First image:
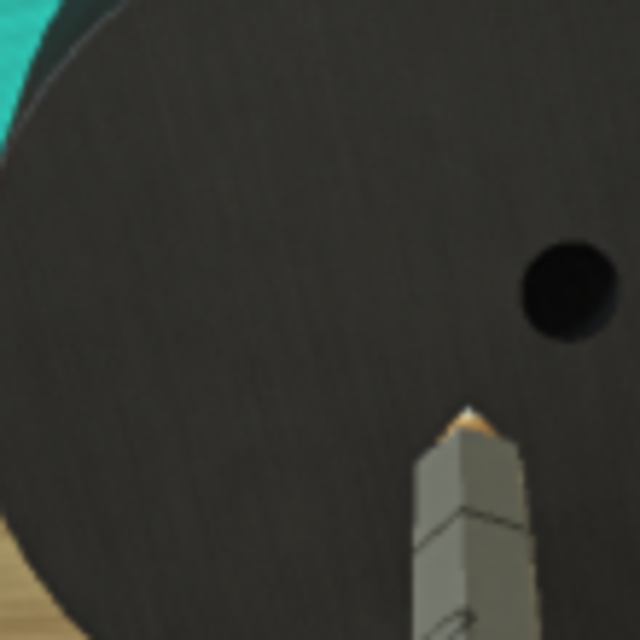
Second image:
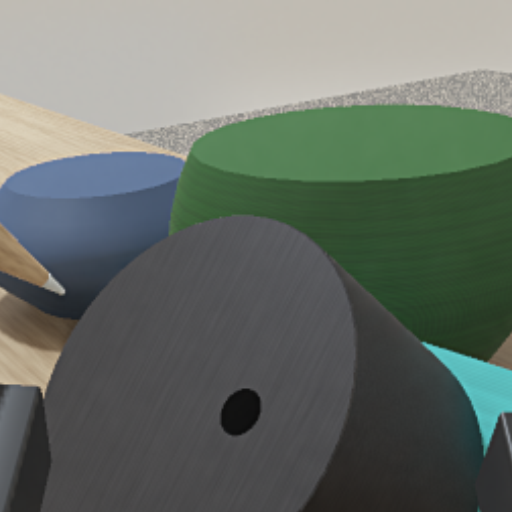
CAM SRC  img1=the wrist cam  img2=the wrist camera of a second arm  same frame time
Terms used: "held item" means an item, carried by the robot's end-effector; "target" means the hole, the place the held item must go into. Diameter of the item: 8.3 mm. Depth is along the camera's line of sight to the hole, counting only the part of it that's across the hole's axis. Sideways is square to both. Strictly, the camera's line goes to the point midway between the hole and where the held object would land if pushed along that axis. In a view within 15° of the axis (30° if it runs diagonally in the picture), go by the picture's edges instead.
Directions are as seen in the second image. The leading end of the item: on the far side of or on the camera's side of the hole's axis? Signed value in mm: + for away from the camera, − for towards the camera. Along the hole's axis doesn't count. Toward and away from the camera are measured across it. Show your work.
The second image: leading end at [63, 292], hole at [240, 412]
The first image: leading end at [468, 415], hole at [570, 292]
Let g be the gap along the axis, d the offset away from the second image's camera, and s the offset downward in the second image
s ≈ -1.6 mm
In the second image it looks 33.3 mm out along the axis: 0.68 g + 0.74 d + 0.01 s = 33.3
In the first image it looks -10.8 mm across the axis (right is positive): -0.95 d - 0.32 s = -10.8
Solving: g = 36.0 mm, d = 11.9 mm
Final answer: 11.9
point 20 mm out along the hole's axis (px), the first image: [599, 355]
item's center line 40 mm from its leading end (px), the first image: [476, 592]
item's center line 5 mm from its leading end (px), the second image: [39, 276]
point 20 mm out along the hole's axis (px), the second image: [168, 368]
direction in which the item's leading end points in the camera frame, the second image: [0.61, 0.35, 0.72]
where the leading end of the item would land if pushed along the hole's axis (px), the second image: [204, 379]
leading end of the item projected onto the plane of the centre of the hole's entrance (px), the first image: [433, 292]
